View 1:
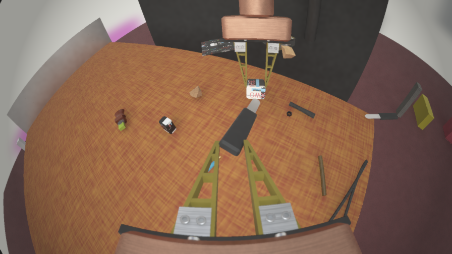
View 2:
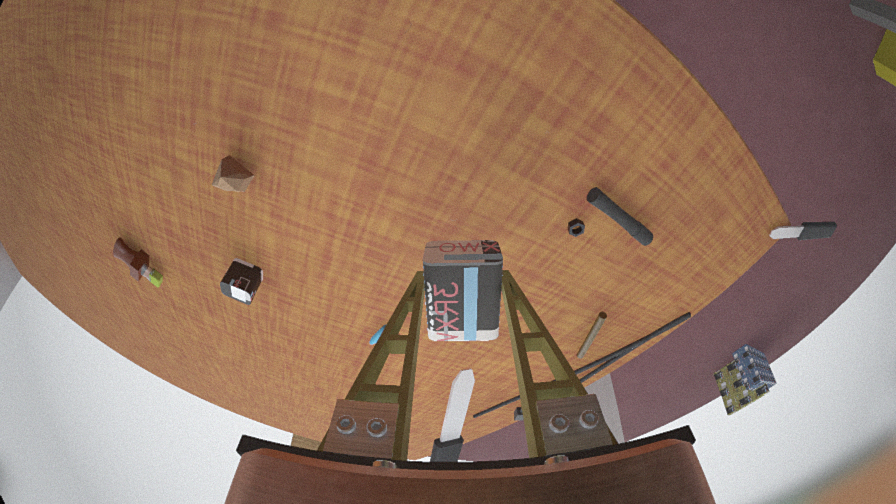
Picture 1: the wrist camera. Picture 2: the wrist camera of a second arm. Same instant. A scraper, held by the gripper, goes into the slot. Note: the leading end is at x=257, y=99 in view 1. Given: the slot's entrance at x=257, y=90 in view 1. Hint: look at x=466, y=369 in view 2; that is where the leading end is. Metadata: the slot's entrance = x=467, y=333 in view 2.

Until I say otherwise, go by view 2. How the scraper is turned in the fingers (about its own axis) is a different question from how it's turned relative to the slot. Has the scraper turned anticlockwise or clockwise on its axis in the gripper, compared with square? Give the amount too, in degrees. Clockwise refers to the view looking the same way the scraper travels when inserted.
27.1° clockwise

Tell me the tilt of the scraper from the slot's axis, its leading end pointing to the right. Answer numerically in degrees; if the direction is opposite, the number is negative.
+10.2

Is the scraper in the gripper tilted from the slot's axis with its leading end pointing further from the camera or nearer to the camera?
further

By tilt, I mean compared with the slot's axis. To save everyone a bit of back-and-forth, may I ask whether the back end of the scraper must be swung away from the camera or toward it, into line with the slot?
Away

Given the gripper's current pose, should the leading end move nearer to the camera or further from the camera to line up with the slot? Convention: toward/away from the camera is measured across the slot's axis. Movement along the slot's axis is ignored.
nearer

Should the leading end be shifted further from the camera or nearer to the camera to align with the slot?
nearer

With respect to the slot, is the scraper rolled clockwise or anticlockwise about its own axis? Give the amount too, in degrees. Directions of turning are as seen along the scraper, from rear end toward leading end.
26.1° clockwise
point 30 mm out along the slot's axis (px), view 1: x=257, y=98
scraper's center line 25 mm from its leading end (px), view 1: x=254, y=105
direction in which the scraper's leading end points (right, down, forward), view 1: [0.32, -0.43, 0.84]
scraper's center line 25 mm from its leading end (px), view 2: x=458, y=404
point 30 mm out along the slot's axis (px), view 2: x=466, y=378
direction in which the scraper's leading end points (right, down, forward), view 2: [0.17, -0.96, -0.24]
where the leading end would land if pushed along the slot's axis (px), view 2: x=466, y=328
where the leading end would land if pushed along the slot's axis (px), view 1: x=256, y=92

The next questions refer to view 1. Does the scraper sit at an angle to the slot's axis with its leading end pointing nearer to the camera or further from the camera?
further

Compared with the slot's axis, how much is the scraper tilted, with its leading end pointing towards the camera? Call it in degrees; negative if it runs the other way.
-10.3
